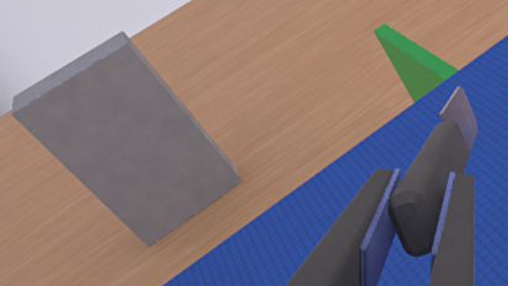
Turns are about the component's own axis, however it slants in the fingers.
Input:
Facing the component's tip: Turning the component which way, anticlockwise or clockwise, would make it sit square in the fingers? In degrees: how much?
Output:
anticlockwise, 25.1°
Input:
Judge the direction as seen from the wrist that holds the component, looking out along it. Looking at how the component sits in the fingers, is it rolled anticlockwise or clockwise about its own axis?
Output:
anticlockwise
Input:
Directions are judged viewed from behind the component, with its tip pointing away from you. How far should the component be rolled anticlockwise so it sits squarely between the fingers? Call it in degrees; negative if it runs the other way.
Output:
-25.1
